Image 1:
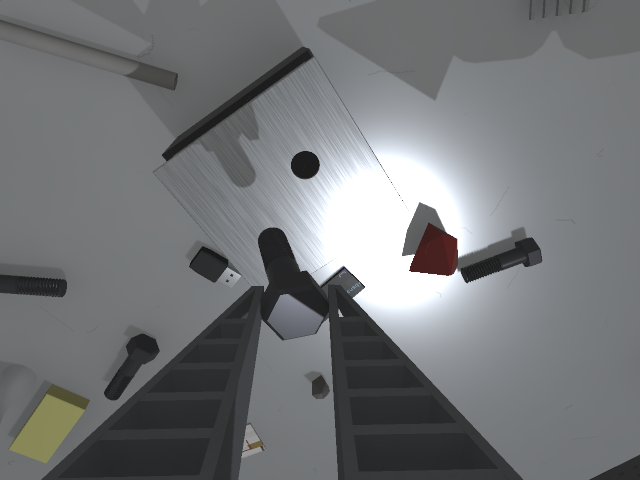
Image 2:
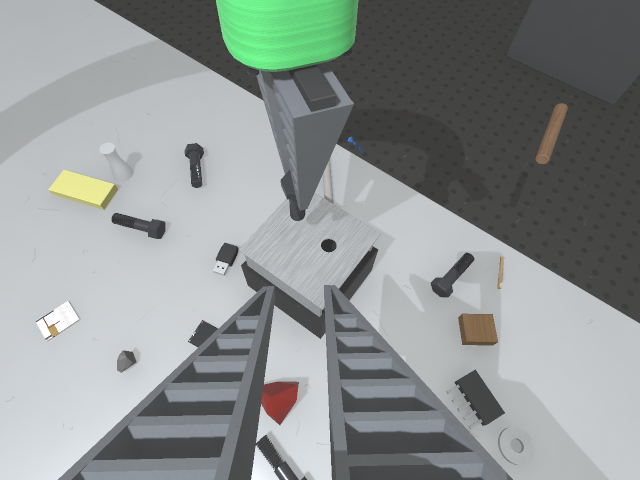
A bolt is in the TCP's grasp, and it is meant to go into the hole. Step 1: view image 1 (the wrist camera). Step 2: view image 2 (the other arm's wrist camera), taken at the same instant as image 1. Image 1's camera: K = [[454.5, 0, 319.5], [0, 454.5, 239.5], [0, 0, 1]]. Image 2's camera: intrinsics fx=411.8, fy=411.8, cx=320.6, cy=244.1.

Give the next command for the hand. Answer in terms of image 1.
Tilt the bolt's back end 8° to the left and 3° nearer to the camera, pivoting on its leading end. Move the bolt 18.6 mm to the right and 19.2 mm nearer to the camera. Then push it straight in.
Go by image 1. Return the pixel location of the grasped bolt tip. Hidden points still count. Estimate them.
[271, 240]
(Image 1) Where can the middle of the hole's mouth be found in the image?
[305, 165]
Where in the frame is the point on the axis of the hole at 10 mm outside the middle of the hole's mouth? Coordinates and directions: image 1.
[307, 171]
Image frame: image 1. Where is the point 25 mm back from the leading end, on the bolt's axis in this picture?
[282, 270]
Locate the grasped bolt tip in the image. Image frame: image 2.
[297, 214]
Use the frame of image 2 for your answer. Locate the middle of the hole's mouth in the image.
[328, 245]
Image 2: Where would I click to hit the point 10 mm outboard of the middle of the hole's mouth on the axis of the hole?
[329, 239]
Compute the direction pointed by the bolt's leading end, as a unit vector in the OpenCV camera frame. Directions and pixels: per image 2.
[-0.04, 0.34, 0.94]
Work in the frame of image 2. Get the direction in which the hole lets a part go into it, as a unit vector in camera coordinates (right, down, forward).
[-0.03, 0.47, 0.88]
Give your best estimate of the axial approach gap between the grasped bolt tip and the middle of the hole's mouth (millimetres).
34.8 mm
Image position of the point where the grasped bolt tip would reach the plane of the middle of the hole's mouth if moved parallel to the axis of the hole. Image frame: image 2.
[298, 236]
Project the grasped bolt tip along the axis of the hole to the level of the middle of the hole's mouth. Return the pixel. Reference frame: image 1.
[271, 210]
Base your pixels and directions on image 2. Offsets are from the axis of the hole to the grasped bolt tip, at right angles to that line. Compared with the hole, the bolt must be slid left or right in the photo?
Right
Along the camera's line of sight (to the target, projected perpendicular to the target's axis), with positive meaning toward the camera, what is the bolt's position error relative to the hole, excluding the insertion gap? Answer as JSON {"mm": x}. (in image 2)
{"mm": -7.8}
